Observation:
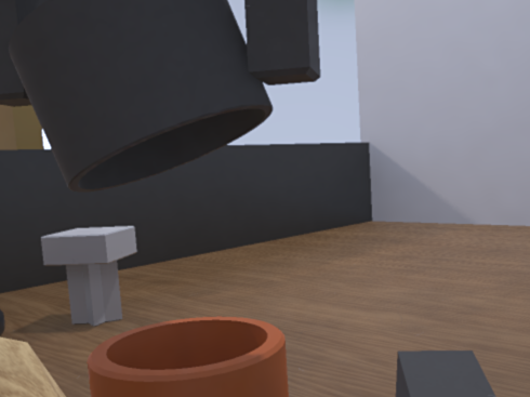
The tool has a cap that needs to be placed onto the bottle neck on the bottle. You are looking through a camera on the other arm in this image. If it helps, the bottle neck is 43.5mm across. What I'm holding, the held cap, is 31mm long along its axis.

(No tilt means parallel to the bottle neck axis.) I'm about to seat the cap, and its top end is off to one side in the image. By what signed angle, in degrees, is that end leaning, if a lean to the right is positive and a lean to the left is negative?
-18.4°
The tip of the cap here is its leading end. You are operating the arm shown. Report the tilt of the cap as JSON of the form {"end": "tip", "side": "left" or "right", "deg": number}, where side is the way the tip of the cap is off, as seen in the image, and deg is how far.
{"end": "tip", "side": "right", "deg": 18.4}
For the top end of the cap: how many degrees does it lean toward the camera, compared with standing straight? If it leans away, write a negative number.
-8.8°
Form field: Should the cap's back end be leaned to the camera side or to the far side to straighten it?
The back end should be leaned 8.8° to the camera side.
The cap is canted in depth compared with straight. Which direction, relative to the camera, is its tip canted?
Toward the camera
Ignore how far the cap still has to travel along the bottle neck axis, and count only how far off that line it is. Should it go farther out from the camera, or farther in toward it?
Farther in toward the camera, 7 mm.
